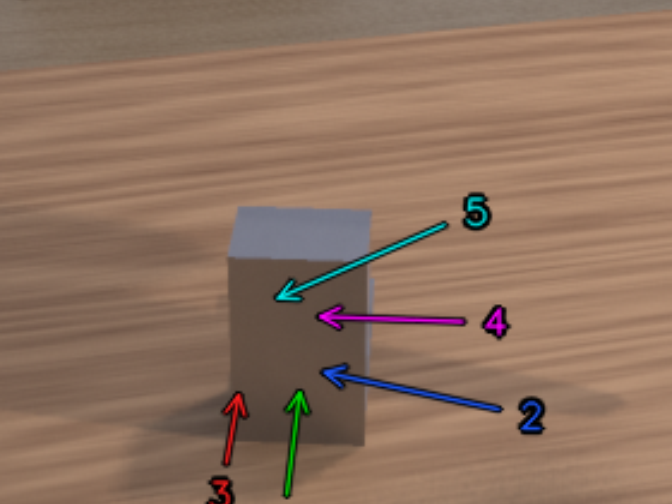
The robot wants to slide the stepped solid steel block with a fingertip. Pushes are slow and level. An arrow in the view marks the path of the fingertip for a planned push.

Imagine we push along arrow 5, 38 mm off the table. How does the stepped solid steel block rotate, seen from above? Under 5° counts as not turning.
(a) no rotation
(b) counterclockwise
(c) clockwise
c
